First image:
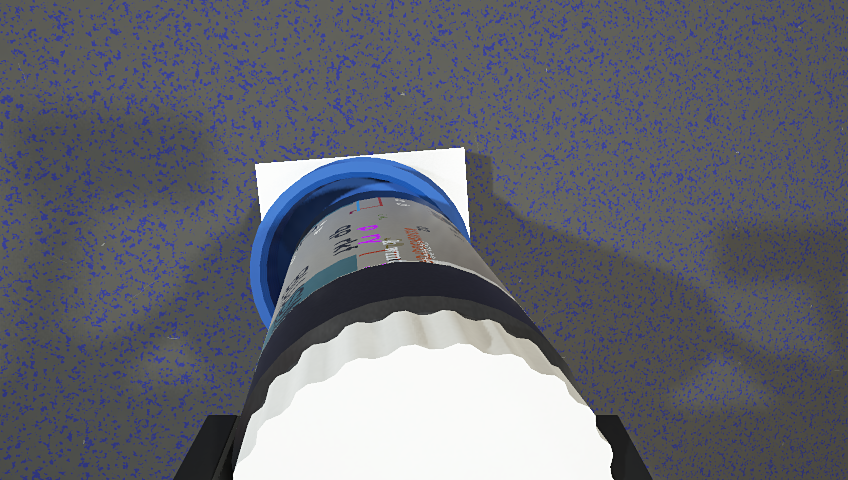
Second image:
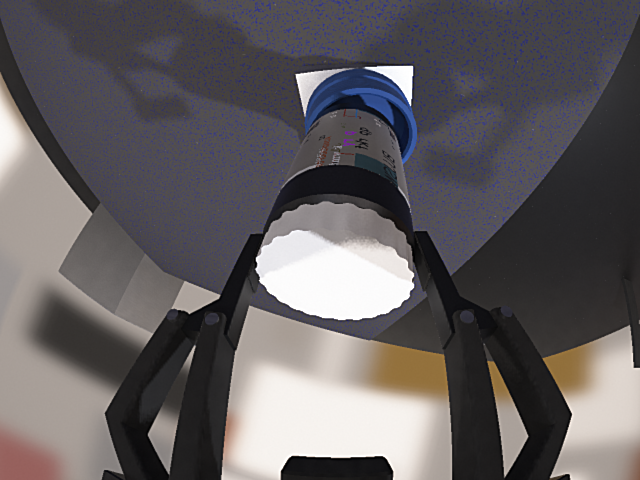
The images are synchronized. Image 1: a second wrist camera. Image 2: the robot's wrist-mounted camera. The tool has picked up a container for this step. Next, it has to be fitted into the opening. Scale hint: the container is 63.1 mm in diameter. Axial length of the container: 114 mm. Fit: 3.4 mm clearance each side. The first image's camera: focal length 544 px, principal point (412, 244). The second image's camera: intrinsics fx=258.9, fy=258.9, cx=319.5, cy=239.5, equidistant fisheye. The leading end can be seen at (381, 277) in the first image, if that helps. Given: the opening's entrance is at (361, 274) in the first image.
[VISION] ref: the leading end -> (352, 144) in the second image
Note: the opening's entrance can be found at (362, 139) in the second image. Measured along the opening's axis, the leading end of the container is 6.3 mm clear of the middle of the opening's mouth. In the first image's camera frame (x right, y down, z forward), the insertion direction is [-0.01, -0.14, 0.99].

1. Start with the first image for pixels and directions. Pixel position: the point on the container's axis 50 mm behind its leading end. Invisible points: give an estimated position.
(393, 340)
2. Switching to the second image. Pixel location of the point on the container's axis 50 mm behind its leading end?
(347, 184)
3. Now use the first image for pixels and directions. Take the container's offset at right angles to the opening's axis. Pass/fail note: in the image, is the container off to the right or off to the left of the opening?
Off to the right
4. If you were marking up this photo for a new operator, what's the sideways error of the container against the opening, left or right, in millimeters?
Right, 7.5 mm
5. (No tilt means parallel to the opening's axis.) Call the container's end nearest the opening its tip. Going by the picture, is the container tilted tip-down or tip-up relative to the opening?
tip-up
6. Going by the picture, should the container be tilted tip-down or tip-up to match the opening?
tip-down
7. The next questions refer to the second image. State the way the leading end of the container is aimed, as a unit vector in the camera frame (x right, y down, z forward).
[0.15, -0.73, 0.66]
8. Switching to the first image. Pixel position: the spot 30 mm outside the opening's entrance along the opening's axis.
(353, 293)
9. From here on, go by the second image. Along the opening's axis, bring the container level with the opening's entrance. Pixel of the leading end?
(351, 139)
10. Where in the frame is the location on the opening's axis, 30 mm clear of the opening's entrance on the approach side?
(366, 165)
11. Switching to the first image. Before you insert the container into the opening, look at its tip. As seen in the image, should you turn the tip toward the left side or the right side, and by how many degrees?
The right side, 6 degrees
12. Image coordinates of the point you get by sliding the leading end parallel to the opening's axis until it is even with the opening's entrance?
(382, 274)
